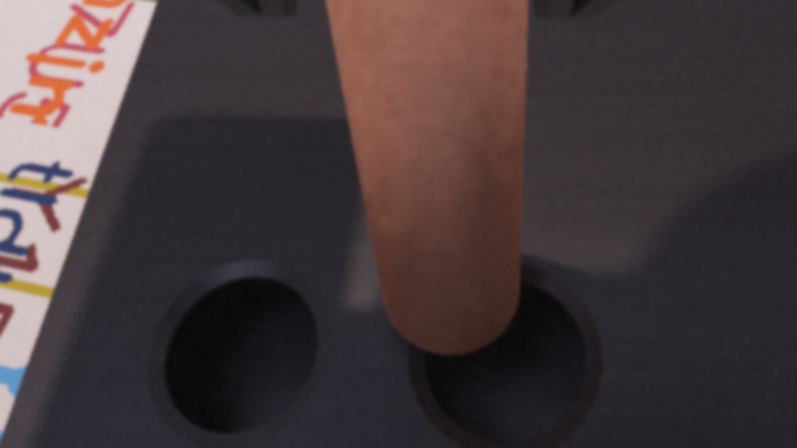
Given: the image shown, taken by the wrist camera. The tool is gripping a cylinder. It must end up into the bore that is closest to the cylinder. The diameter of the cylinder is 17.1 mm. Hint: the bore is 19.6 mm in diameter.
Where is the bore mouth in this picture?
(503, 352)
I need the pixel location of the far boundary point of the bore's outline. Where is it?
(489, 276)
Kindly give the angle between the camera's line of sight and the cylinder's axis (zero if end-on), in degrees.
26
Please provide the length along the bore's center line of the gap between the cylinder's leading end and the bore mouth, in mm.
1.7
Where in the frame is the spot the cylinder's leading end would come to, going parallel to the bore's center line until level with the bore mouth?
(452, 298)
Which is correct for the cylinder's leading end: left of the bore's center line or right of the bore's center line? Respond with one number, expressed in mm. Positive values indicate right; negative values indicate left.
-5.2
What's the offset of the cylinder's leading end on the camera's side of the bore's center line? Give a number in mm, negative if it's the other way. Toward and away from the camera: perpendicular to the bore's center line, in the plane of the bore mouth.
-7.7
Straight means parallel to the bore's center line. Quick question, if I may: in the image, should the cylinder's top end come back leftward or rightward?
It should come back 3° leftward.
